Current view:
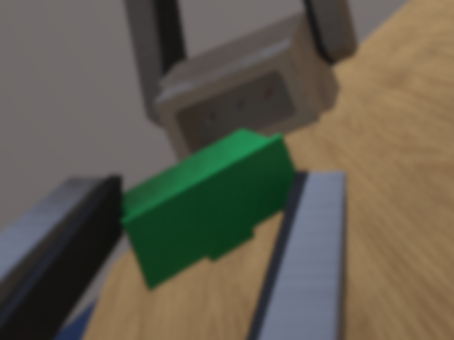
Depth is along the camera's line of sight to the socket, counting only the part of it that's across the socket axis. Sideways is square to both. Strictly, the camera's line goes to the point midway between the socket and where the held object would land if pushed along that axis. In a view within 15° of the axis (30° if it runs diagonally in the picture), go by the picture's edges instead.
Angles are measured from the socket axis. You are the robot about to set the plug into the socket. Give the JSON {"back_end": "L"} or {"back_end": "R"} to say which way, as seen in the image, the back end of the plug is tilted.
{"back_end": "R"}

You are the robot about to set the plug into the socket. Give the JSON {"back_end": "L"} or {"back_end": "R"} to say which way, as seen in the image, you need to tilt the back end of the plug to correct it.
{"back_end": "L"}

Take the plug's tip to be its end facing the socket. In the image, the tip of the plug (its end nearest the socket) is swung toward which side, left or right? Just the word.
left

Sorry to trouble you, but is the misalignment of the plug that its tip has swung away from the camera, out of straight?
Yes

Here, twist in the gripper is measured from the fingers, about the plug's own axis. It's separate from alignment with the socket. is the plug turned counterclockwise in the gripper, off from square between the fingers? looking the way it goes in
yes

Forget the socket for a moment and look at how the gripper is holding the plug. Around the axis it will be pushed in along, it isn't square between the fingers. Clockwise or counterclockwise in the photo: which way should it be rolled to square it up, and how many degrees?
clockwise, 23 degrees

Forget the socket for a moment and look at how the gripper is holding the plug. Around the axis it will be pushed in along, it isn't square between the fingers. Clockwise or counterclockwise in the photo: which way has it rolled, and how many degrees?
counterclockwise, 23 degrees
